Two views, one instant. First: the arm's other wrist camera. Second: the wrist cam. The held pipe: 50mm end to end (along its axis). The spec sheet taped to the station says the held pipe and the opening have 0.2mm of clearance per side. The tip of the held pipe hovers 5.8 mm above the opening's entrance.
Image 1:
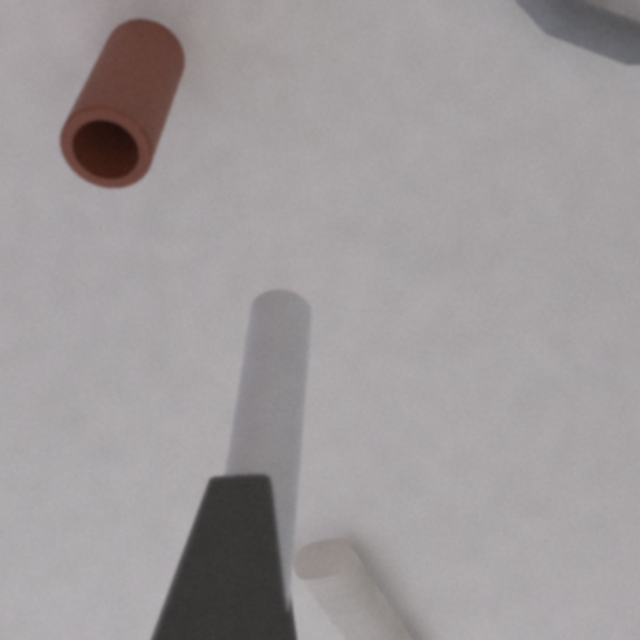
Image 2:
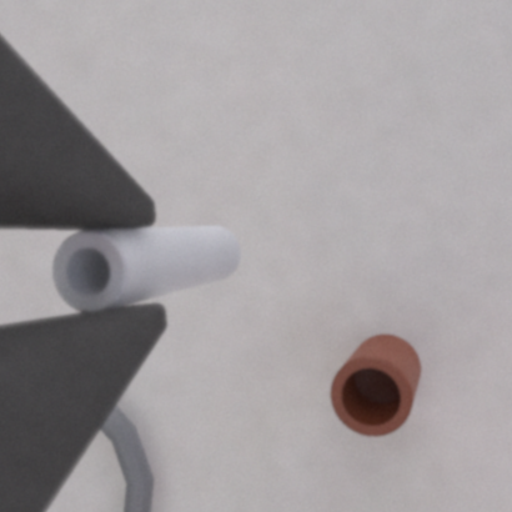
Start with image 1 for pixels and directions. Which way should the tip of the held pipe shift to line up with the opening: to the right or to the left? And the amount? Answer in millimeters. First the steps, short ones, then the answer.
Tip at (280, 313), opening at (105, 150)
Gap along the axis ≈ 5.8 mm
Pushed straight in, it lands at (283, 289)
Its miss has a component of 206.1 px to the right
Scale that way ≈ 6.65 px/mm
Offset = 206.1 / 6.65 = 31.0 mm
Final answer: left, 31.0 mm

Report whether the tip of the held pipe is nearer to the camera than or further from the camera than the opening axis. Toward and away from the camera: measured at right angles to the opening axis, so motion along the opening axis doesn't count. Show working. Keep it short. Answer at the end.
Image 1: tip at (280, 313), opening at (105, 150)
Image 2: tip at (214, 253), opening at (370, 396)
Let g be the gap along the axis, d the offset away from image 1's camera, and s the offset to the right in image 1
s ≈ 31.0 mm
In image 1 it looks 11.6 mm out along the axis: 0.56 g + 0.81 d - 0.17 s = 11.6
In image 2 it looks -8.8 mm out along the axis: 0.23 g - 0.95 d + 0.19 s = -8.8
Solving: g = 5.7 mm, d = 16.9 mm
Final answer: further

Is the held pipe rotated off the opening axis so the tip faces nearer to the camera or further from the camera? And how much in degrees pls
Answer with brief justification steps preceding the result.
If it were straight, the held pipe would be seen about 41° from end-on
It's seen about 41° from end-on
Its back end leans 41 - 41 = 0°
Final answer: 0°
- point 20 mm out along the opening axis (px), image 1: (70, 232)
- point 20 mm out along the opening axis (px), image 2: (356, 424)
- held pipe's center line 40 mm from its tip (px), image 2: (122, 266)
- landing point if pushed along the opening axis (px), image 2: (223, 252)

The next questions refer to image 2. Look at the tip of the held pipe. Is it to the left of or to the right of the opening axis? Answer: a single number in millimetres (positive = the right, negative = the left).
-25.8
